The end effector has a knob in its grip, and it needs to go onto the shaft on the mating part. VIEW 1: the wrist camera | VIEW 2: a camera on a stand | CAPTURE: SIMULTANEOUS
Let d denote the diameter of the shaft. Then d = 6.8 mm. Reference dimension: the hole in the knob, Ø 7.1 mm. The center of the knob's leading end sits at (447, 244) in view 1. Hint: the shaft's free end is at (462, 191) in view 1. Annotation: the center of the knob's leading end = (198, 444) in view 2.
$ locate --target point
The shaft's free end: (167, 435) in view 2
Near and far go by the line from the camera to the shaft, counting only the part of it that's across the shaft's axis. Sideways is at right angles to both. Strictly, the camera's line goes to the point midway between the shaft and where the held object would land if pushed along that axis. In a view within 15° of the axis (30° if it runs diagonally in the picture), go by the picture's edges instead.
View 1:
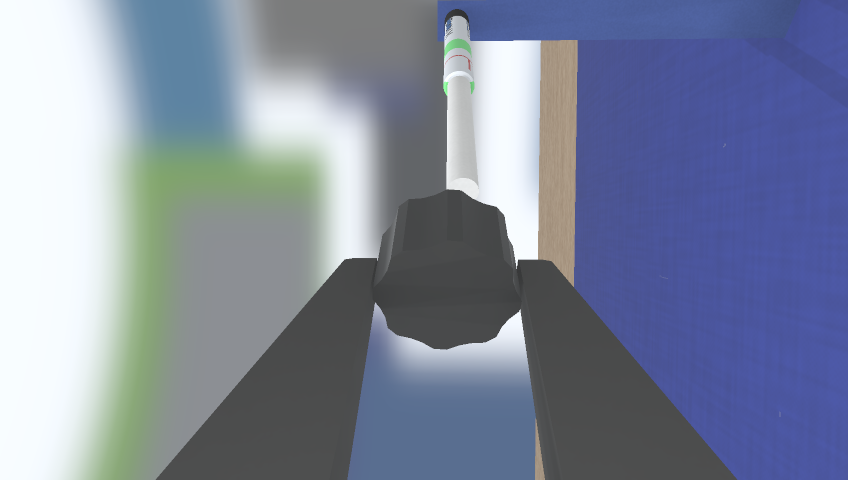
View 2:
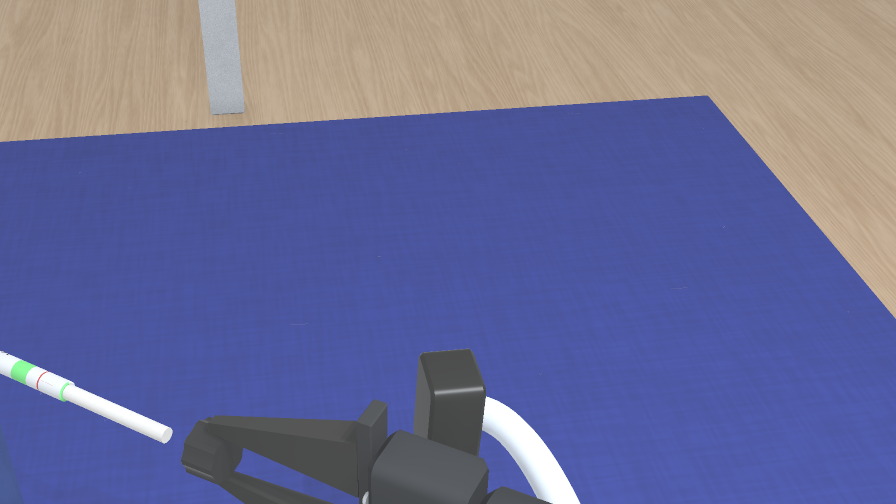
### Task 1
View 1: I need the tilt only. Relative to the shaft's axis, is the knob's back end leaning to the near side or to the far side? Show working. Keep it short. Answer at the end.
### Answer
Leading end at (447, 244)
10 mm back along its center line: (446, 281)
If it were straight, that would be at (446, 283)
The difference has a component of 2.2 px to the near side
At about 4.28 px/mm, that's 2.2 / 4.28 = 0.5 mm
Its back end leans asin(0.5 / 10) = 3° that way, so its leading end points to the far side
Final answer: Near side
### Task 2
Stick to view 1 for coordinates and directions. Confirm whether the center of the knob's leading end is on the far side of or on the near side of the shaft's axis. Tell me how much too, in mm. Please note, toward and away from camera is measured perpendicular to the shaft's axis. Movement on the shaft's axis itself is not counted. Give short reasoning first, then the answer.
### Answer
View 1: leading end at (447, 244), shaft at (462, 191)
View 2: leading end at (198, 444), shaft at (167, 435)
Let g be the gap along the axis, d the offset away from view 1's camera, and s the offset to the right in view 1
s ≈ -3.2 mm
In view 1 it looks 9.4 mm out along the axis: 0.56 g + 0.83 d + 0.02 s = 9.4
In view 2 it looks 12.9 mm out along the axis: 0.85 g - 0.3 d + 0.43 s = 12.9
Solving: g = 16.8 mm, d = 0.1 mm
Final answer: Far side, 0.1 mm
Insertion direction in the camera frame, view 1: [0.04, -0.64, 0.77]
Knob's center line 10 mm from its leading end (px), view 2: (219, 452)
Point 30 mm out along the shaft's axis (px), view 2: (225, 461)
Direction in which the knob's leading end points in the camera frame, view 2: [-0.91, -0.26, 0.34]
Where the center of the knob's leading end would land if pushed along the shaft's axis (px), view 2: (165, 430)
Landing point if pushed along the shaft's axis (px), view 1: (447, 192)
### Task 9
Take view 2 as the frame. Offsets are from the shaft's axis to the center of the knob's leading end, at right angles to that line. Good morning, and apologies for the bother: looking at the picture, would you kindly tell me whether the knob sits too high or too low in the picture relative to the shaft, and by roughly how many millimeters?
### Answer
Too high, by 1.8 mm
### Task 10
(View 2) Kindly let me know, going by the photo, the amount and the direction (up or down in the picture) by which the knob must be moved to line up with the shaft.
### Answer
Down, 1.8 mm
